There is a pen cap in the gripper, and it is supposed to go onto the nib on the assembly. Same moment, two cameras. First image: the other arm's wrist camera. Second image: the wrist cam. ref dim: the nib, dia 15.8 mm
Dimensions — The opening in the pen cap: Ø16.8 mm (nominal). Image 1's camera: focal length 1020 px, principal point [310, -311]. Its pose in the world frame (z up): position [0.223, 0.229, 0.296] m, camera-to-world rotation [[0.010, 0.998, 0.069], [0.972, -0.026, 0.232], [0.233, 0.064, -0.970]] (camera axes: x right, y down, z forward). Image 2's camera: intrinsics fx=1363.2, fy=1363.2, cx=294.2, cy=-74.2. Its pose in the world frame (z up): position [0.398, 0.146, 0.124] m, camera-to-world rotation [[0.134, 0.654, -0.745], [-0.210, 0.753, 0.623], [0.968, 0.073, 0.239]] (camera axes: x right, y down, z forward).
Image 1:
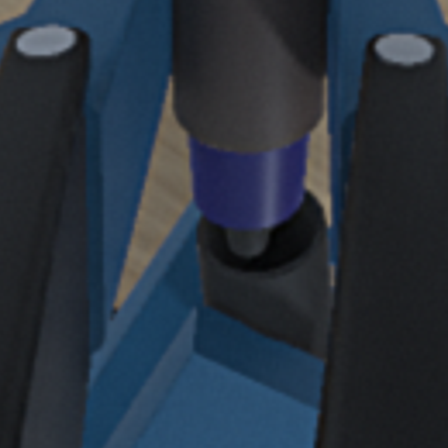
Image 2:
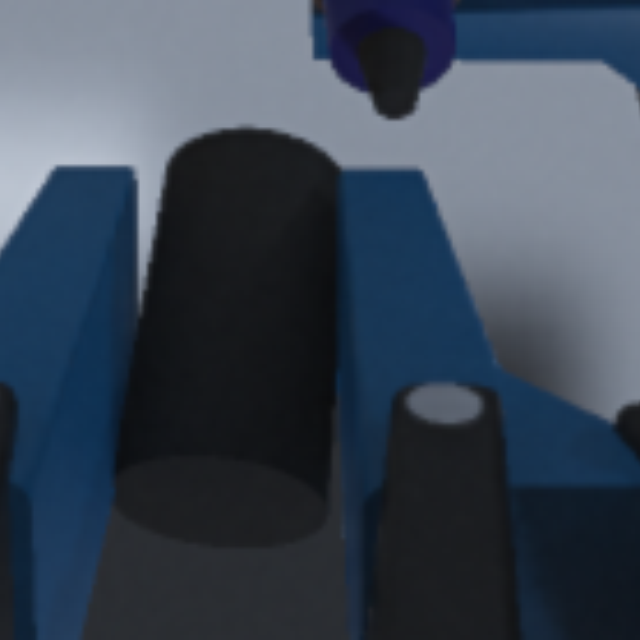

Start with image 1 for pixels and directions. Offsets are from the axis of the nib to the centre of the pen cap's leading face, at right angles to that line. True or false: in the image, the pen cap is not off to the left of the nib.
True
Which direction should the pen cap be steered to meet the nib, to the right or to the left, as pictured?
It should be steered to the left.
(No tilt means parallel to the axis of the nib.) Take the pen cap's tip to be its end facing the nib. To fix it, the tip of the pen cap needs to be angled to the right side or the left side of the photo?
It needs to be angled to the right side.
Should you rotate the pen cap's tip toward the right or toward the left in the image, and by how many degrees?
Toward the right, 5°
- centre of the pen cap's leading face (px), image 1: [261, 224]
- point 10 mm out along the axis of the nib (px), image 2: [400, 176]
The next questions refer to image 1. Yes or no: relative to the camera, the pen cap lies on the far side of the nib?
Yes
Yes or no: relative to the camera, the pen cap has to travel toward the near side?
Yes
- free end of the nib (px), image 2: [395, 104]
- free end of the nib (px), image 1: [247, 242]
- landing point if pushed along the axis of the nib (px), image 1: [262, 166]
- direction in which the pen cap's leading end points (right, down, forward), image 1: [-0.07, -0.96, -0.28]
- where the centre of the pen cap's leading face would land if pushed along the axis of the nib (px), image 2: [259, 113]
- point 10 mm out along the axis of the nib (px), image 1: [246, 308]
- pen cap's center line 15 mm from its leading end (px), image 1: [269, 306]
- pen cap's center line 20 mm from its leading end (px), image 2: [235, 361]
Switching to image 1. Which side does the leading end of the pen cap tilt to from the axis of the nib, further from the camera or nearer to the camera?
nearer
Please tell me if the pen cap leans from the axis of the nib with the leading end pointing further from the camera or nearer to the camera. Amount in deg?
4° nearer
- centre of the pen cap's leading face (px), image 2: [256, 181]
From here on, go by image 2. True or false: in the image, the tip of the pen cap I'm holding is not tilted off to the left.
True
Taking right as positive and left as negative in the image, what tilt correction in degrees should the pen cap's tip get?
-4°
